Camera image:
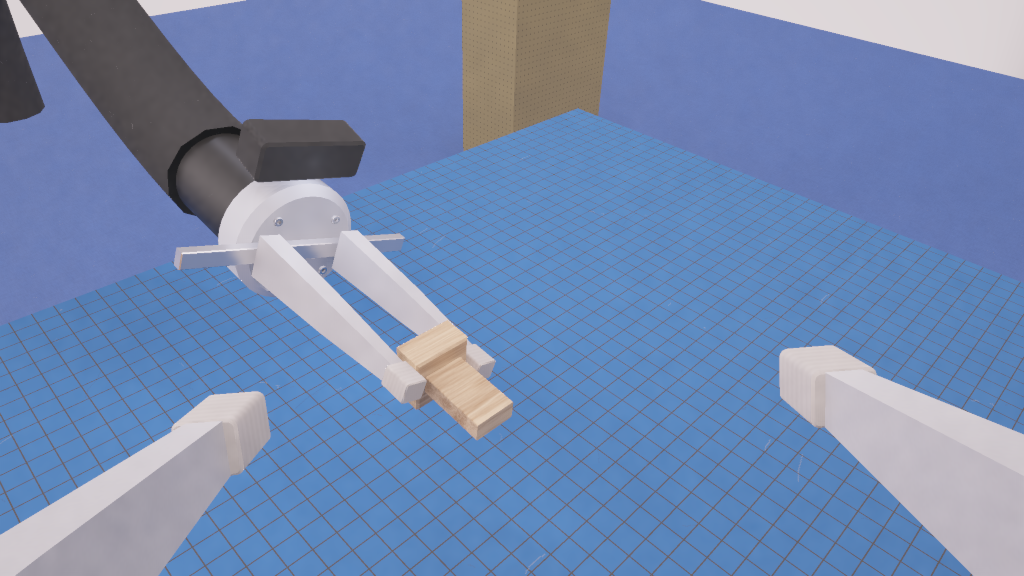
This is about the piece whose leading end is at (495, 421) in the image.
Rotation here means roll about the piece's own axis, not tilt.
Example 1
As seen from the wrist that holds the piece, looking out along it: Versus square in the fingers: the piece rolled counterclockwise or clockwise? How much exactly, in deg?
clockwise, 19.9°
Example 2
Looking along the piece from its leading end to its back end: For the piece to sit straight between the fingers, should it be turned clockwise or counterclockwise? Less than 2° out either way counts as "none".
clockwise
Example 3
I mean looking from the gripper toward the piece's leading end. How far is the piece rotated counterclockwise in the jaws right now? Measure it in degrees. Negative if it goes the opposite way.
-19.9
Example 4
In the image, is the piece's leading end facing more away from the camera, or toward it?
toward
